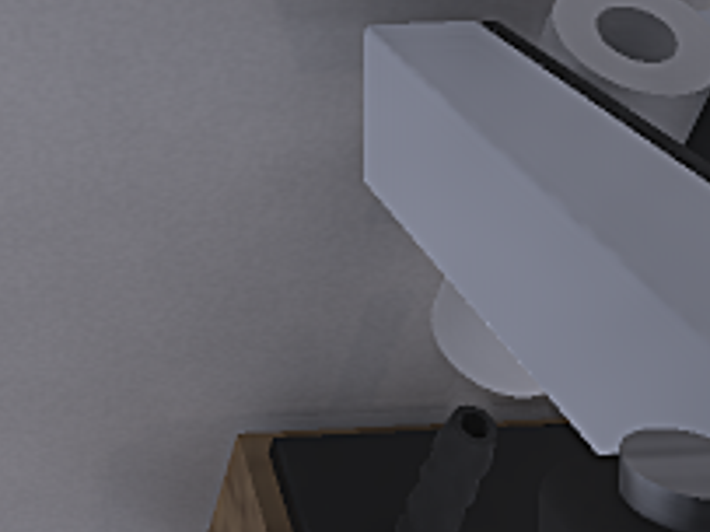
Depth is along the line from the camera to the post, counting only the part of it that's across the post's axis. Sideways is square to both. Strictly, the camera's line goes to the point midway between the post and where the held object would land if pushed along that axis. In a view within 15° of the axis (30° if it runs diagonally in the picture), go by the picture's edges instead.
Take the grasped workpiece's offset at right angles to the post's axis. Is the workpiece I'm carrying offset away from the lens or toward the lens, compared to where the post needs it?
It's offset away from the lens.
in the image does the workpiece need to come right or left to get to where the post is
right
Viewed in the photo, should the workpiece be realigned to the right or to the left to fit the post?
Right
